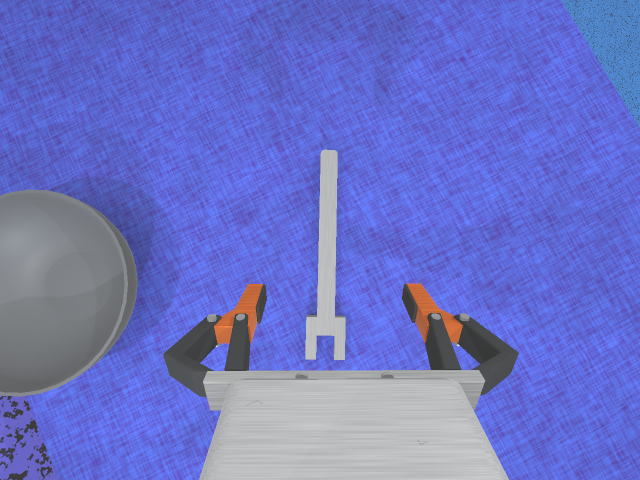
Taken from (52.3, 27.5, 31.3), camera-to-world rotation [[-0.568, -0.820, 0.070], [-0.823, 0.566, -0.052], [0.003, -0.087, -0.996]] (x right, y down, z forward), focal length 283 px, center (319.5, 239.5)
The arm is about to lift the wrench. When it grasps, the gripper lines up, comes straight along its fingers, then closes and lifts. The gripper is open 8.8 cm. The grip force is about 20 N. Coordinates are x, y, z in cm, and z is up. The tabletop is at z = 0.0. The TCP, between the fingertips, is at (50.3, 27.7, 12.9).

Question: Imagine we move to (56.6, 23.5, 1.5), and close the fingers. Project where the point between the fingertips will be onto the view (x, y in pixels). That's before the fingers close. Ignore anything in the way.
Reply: (327, 210)

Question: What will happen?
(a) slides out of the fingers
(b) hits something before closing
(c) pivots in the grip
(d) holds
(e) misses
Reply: e

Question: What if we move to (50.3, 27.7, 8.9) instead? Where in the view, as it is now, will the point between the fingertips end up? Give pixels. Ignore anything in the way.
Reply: (331, 286)

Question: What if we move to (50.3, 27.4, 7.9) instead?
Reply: (334, 283)

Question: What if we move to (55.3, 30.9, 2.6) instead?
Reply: (274, 259)

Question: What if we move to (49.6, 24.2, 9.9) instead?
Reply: (374, 269)
